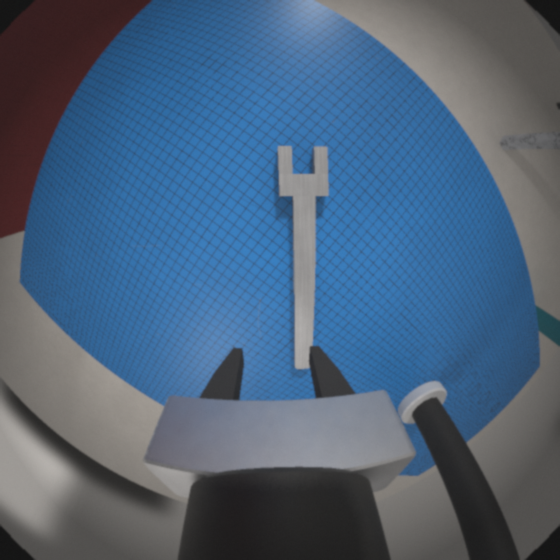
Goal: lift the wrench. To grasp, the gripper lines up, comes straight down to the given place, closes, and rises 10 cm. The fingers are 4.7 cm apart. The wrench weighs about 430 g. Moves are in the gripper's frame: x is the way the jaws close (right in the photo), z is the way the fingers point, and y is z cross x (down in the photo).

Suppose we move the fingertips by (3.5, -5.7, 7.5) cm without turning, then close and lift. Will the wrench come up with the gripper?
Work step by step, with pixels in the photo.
Open fingertips: (286, 250) and (336, 250)
Their height above the table: 0.6 cm
Way in: clear.
The fingers overlap it by 0.6 cm from their tips.
Width at the pads: 1.8 cm
Once gripped, the pads press on it head-on.
Weight: about 430 g
Center of mass: (304, 261), 1.0 cm horizontally from the middle of where it's gripped
The pads can hold that.
Answer: Yes
